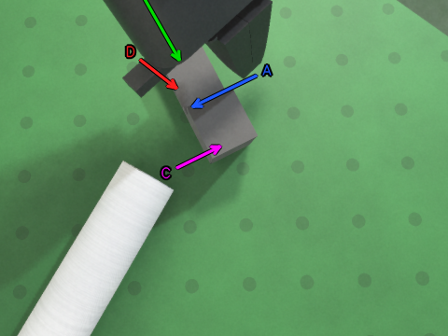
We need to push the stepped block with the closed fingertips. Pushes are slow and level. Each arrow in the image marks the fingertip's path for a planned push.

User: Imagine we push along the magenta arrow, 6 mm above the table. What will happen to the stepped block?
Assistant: It slides, and turns counterclockwise by about 15° (seen from above).
